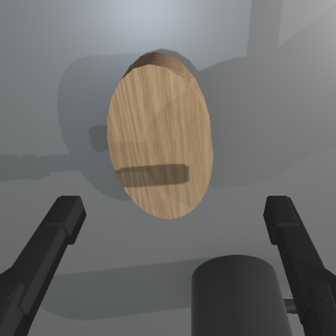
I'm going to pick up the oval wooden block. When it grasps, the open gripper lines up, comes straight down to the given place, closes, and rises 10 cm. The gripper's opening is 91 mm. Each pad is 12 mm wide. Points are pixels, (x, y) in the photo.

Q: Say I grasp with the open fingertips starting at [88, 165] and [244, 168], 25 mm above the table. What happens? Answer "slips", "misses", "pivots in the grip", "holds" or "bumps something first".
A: misses
